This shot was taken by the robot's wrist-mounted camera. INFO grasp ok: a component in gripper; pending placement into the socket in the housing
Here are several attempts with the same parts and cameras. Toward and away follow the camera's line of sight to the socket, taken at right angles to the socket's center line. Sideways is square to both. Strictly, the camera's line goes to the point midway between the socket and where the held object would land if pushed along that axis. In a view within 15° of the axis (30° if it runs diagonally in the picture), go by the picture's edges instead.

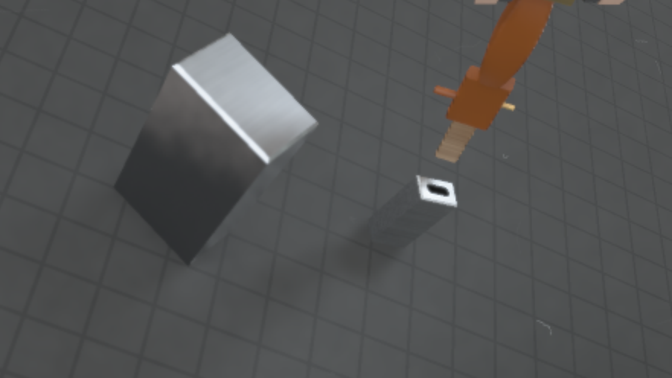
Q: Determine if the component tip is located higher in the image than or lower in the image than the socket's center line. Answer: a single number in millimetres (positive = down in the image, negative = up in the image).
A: -4.5
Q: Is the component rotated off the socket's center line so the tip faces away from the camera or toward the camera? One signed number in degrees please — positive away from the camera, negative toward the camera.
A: 18
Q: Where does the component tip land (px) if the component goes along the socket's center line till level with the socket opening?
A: (435, 166)

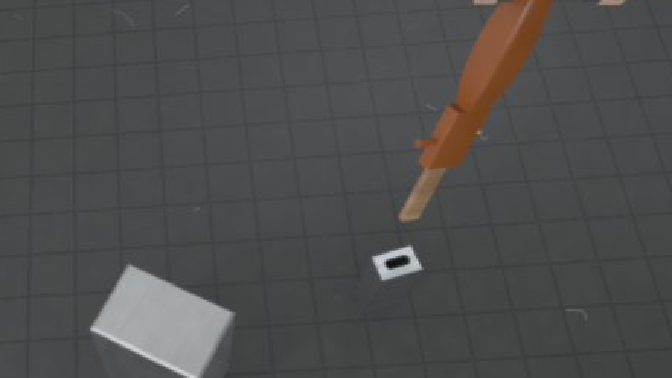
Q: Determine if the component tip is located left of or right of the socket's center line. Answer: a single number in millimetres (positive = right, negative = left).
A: -2.7
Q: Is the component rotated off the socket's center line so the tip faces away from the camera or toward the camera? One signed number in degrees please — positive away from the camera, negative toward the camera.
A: -26
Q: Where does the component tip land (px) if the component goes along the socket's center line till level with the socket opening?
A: (391, 248)

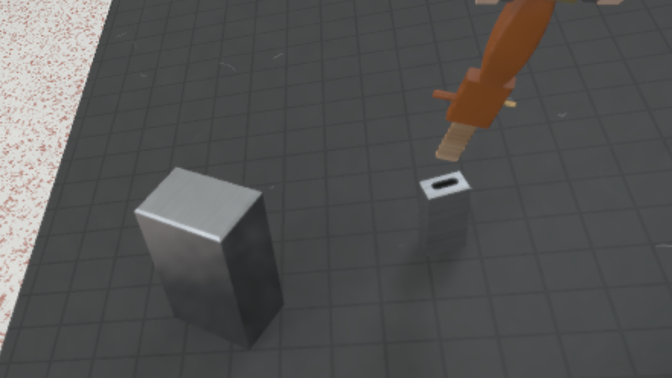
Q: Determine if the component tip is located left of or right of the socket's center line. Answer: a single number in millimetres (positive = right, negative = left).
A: 0.0
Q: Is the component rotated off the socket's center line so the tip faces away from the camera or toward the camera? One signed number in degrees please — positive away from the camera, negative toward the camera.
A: 15
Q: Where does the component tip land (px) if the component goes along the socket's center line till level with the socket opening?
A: (444, 183)

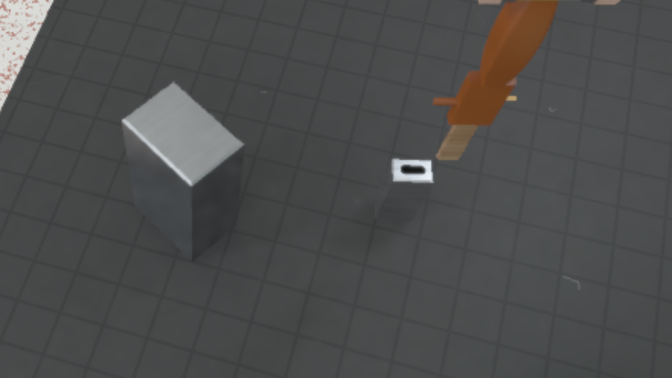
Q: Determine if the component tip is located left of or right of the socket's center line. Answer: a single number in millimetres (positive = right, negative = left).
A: 5.7
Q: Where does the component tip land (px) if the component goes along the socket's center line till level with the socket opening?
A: (428, 190)
